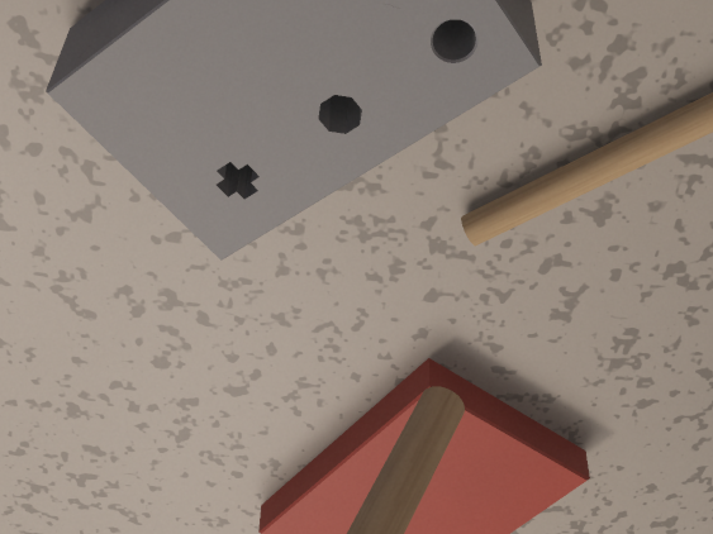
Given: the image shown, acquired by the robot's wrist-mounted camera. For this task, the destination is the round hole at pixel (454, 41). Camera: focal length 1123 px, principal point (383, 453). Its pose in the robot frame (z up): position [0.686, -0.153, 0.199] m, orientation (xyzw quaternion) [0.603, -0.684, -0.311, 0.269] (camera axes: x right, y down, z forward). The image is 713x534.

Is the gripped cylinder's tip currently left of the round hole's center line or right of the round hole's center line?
left
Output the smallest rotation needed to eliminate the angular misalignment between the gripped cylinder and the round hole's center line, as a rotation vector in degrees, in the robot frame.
[21, -3, 0]
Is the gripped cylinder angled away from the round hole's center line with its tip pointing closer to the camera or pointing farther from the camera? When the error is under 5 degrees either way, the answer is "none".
none
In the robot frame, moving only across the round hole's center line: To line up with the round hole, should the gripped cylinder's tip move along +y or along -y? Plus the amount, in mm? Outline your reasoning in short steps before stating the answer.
Move right ≈ 4.8 mm, along [-0.04, -1.00, 0.00]
Move farther from the camera ≈ -27.0 mm, along [-1.00, 0.04, 0.00]
y: 4.8 × -1.0 + -27.0 × 0.04 = -5.9 mm
So: 5.9 mm -y
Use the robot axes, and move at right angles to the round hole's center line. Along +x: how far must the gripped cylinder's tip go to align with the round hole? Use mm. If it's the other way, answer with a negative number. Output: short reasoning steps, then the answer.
Move right ≈ 4.8 mm, along [-0.04, -1.00, 0.00]
Move farther from the camera ≈ -27.0 mm, along [-1.00, 0.04, 0.00]
x: 4.8 × -0.04 + -27.0 × -1.0 = 26.8 mm
So: +26.8
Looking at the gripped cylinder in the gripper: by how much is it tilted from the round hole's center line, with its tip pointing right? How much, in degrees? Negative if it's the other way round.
+21
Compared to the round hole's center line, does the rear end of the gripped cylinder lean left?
yes
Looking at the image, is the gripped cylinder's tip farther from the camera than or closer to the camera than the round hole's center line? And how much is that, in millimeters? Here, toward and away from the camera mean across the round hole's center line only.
27.0 mm farther
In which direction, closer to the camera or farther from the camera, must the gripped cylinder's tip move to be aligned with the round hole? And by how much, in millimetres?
27.0 mm closer
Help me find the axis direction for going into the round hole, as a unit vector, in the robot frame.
[0.00, 0.00, -1.00]
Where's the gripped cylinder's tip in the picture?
(442, 403)
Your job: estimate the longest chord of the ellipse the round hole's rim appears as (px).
44
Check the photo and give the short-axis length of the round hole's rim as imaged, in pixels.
40
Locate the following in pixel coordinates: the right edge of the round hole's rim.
(476, 39)
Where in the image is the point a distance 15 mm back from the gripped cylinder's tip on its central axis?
(407, 473)
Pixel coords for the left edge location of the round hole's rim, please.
(432, 42)
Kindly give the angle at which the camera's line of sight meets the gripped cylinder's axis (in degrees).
48
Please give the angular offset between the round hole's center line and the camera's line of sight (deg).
29
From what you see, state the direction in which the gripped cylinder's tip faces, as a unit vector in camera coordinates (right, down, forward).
[0.38, -0.69, 0.62]
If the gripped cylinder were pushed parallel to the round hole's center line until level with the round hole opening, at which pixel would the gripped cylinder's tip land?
(434, 178)
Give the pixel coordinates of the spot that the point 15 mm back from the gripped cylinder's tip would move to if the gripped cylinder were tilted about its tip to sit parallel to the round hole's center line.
(445, 479)
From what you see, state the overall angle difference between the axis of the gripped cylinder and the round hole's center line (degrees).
22
